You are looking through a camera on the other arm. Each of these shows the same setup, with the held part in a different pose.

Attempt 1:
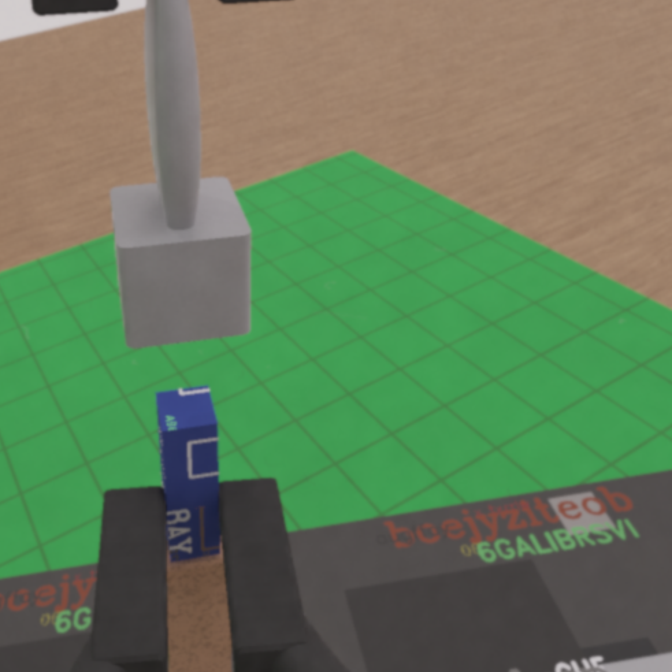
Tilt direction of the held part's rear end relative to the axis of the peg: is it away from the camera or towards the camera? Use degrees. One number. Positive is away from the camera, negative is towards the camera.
0

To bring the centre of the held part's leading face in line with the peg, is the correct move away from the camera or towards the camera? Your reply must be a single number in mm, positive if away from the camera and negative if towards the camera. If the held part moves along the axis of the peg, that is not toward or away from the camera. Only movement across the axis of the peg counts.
0.0

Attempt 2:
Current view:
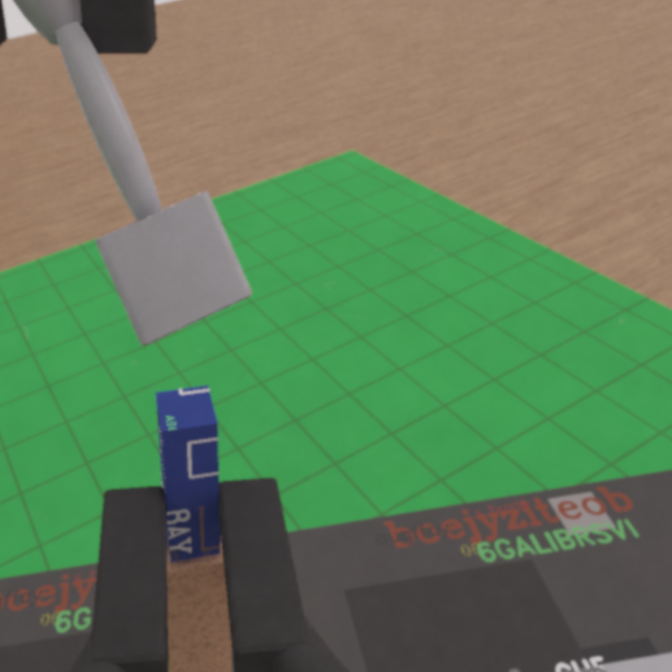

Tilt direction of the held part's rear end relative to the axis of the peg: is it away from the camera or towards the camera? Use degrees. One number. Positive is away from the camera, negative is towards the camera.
27

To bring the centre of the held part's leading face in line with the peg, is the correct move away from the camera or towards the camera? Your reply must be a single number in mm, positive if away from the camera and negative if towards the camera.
-2.3

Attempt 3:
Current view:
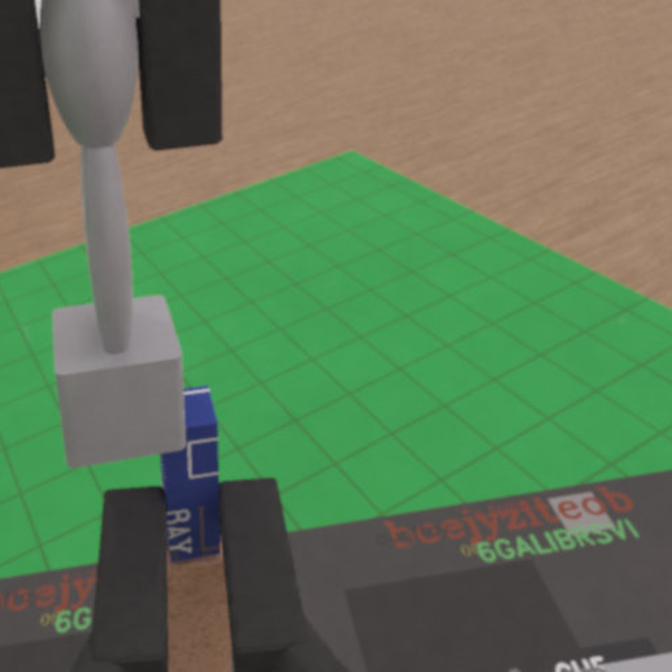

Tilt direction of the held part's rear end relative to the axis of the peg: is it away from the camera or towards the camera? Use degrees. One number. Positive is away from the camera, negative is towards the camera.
5

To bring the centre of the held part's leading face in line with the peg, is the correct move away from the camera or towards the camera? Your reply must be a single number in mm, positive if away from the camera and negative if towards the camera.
2.6

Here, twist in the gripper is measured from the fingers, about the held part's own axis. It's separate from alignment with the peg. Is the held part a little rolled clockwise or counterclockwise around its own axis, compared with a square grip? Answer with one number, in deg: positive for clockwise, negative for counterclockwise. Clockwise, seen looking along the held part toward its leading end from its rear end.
0

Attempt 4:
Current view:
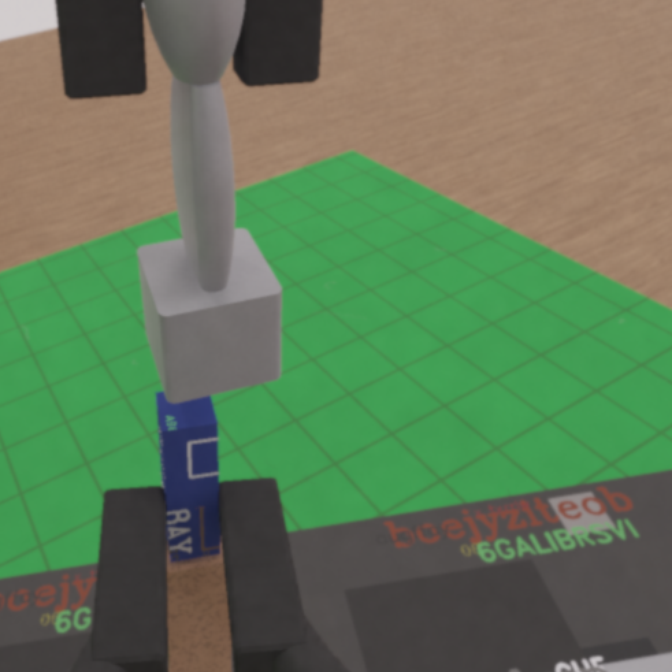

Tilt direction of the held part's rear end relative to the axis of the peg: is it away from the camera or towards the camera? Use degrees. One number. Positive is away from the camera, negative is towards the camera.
-3

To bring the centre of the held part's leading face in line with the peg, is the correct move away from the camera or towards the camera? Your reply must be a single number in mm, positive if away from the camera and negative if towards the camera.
-1.2

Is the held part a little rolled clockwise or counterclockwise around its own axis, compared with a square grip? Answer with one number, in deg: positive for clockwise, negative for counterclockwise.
-5

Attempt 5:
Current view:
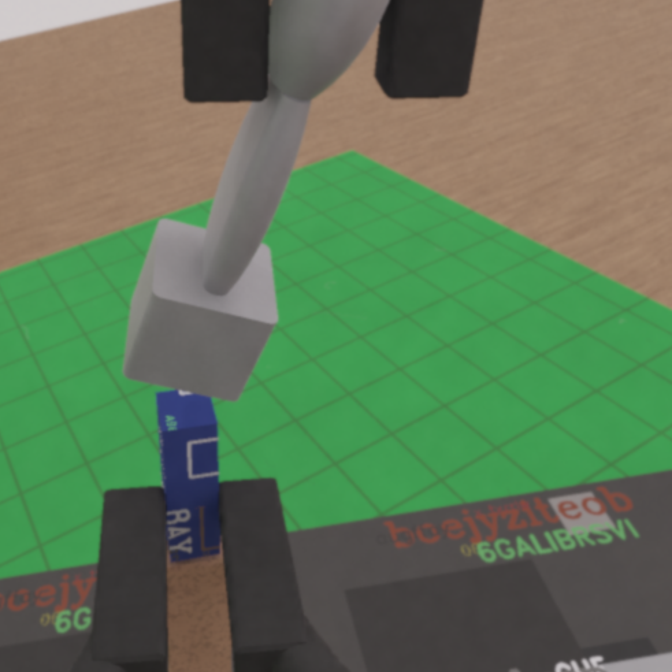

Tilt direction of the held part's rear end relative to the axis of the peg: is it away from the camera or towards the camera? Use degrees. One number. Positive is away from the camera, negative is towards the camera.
-7

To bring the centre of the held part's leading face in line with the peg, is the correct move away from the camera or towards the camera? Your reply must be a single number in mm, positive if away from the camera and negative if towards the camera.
0.1

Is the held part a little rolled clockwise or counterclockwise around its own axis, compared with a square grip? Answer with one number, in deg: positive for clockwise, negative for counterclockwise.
1

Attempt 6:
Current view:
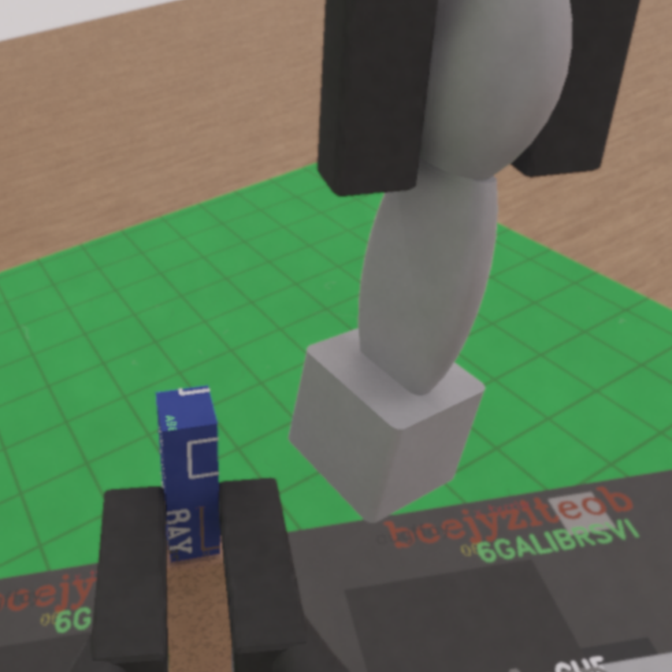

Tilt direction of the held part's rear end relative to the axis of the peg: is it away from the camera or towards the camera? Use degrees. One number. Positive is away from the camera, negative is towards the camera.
2

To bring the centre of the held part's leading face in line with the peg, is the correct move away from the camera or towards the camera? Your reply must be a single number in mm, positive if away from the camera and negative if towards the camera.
9.7

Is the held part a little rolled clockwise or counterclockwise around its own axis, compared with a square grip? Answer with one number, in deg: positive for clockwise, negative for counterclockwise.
-24

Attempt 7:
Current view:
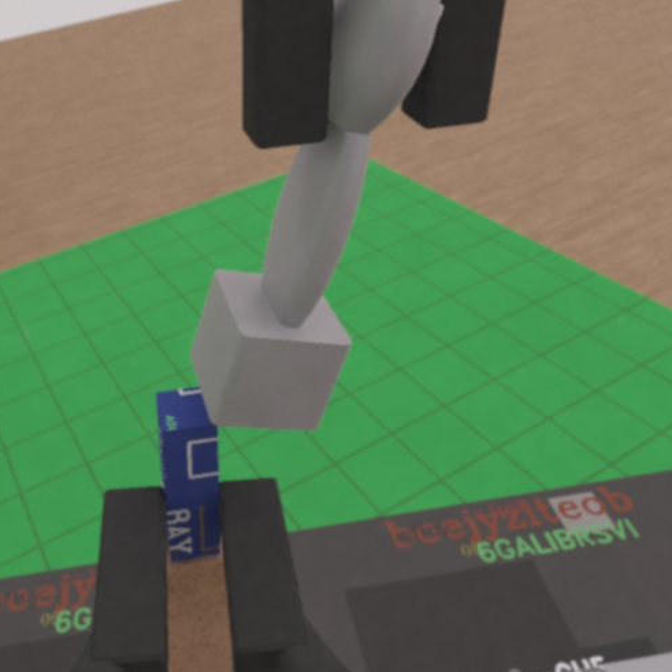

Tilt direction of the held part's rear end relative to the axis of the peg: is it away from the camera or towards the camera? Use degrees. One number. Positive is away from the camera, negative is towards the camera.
4

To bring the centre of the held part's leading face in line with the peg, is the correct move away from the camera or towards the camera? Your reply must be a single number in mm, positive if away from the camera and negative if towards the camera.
-0.8

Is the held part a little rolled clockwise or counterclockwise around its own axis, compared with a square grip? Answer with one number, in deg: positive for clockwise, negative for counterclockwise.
1

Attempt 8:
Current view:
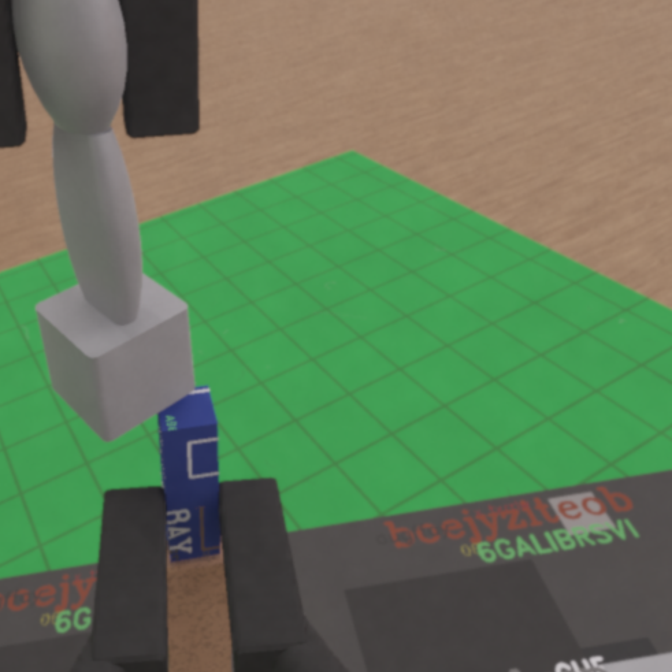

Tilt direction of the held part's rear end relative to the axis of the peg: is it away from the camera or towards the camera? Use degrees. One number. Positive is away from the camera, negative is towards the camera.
0

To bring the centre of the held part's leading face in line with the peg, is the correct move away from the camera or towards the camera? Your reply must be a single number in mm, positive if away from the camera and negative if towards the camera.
-4.1

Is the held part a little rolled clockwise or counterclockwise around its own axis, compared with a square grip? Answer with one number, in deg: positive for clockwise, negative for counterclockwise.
-30
